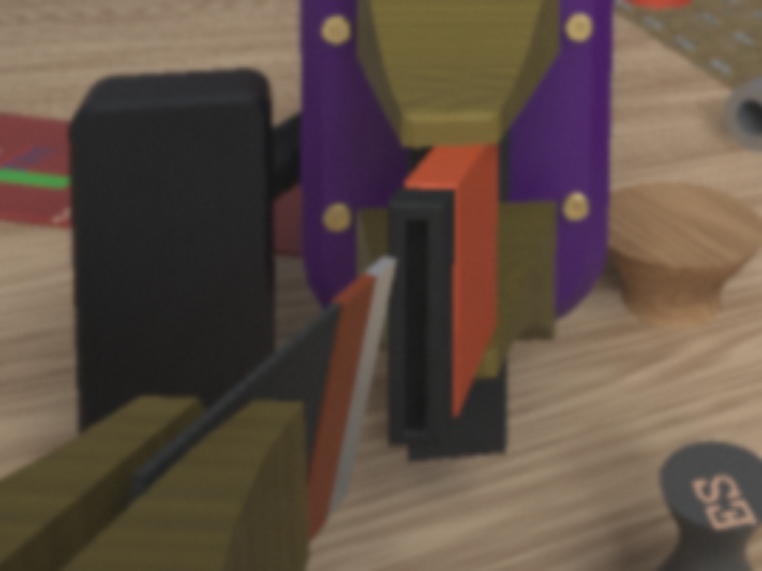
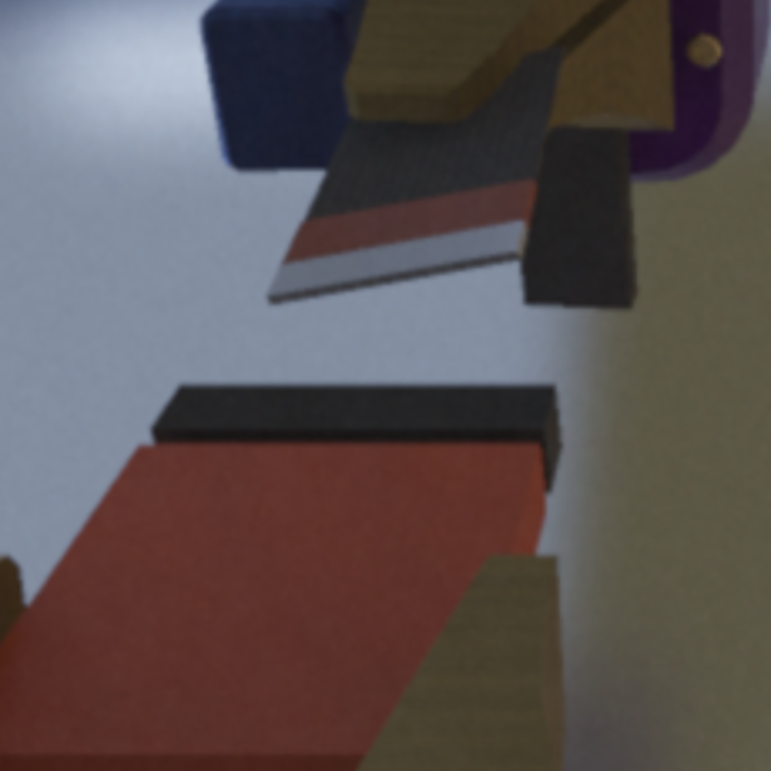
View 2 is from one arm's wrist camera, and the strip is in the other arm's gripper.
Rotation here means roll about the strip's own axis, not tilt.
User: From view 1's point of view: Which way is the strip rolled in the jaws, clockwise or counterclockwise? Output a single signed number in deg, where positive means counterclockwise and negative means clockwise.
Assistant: -11
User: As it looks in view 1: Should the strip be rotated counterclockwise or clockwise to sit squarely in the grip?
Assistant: counterclockwise
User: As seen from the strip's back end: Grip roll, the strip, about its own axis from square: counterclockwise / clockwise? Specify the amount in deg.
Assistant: clockwise, 11°
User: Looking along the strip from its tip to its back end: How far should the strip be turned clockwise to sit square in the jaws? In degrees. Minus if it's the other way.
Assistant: 11
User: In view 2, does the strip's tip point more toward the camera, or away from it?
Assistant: toward
